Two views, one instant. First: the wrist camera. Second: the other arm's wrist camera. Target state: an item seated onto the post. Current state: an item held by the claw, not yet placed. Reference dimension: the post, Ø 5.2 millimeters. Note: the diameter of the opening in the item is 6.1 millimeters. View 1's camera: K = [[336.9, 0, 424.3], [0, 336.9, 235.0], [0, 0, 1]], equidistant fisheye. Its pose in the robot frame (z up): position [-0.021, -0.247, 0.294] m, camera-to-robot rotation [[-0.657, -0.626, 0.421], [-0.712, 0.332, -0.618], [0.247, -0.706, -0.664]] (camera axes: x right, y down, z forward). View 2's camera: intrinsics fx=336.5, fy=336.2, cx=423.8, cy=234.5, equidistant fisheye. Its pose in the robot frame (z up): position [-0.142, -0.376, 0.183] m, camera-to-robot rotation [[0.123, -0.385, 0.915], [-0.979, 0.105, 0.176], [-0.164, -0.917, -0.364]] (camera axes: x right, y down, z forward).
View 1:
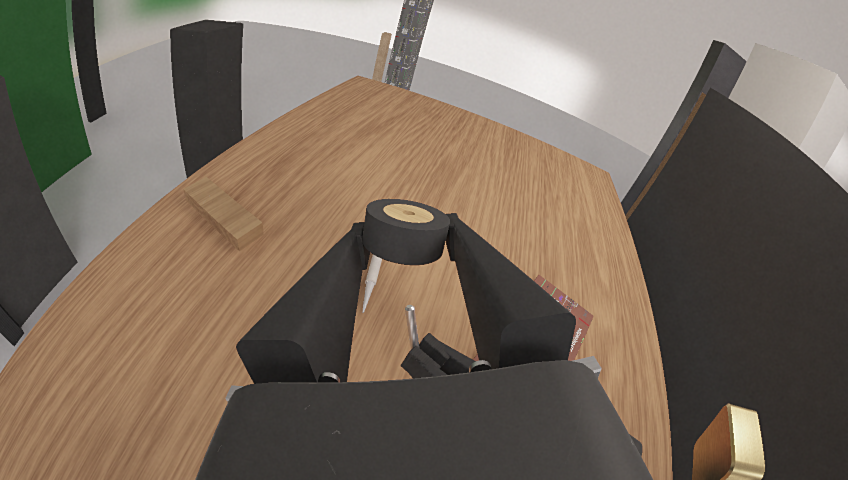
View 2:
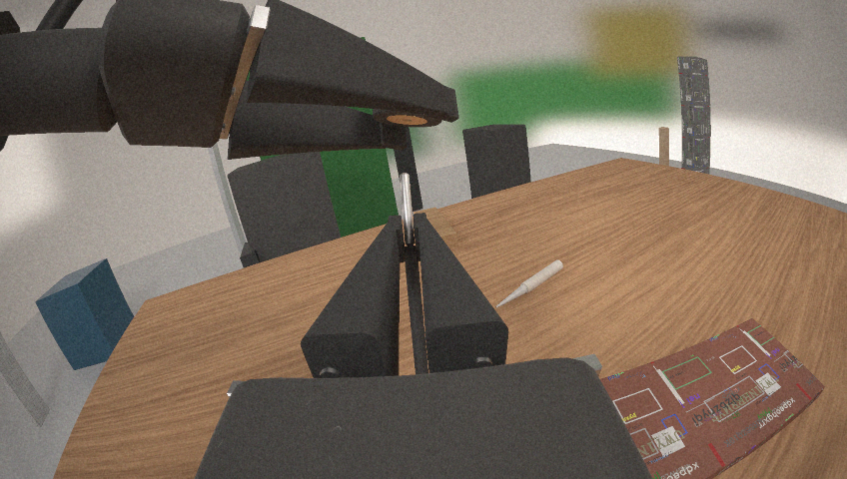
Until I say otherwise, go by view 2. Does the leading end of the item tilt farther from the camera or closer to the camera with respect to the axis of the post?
Farther
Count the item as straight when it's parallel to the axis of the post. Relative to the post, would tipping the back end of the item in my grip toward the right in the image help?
No
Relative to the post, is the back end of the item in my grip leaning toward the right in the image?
Yes
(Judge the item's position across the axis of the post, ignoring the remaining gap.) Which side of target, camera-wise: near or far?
Far.
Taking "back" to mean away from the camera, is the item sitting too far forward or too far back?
too far back
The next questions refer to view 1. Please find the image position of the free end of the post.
(409,306)
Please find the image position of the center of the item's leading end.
(402,246)
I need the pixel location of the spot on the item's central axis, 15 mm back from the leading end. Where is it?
(407,217)
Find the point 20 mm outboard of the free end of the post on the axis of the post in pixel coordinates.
(405,273)
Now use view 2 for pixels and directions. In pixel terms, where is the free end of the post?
(404,173)
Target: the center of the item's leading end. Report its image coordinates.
(406,120)
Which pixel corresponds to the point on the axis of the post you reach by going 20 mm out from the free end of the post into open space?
(401,139)
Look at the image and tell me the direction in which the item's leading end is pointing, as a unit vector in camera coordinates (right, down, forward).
[-0.08, 0.99, 0.12]
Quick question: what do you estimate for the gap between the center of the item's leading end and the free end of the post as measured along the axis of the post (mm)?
33.0 mm
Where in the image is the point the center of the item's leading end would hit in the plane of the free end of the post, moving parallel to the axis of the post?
(411,174)
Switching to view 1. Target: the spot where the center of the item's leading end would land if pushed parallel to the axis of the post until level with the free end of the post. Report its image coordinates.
(409,301)
